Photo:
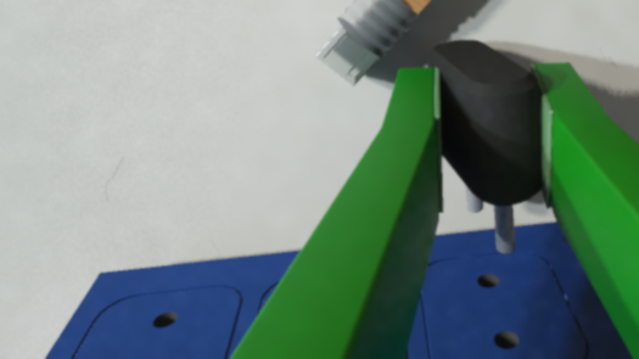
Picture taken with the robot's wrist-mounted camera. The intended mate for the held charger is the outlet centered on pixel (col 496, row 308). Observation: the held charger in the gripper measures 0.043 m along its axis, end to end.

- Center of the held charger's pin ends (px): (490, 228)
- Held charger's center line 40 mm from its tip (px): (478, 72)
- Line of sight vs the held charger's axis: 57°
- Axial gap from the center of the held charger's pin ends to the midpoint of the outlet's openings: 8.1 mm
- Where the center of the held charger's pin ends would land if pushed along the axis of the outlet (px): (490, 257)
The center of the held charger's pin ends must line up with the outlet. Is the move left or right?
Right
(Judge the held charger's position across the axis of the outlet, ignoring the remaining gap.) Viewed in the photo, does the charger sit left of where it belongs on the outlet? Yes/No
Yes
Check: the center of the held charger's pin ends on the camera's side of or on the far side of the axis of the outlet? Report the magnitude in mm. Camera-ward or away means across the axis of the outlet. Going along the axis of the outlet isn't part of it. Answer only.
Far side, 18.4 mm
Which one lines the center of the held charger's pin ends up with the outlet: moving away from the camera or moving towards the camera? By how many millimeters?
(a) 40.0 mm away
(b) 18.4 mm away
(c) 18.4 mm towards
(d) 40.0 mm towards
c
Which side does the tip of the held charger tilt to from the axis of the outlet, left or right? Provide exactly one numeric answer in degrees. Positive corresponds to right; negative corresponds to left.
2
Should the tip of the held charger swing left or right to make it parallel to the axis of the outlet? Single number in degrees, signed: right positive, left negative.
-2
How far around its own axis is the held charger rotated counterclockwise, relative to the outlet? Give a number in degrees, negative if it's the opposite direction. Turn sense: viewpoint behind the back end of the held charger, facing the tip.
12
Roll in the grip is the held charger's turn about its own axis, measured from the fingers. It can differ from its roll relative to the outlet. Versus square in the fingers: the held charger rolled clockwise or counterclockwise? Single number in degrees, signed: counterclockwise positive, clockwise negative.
18
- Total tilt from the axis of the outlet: 2°
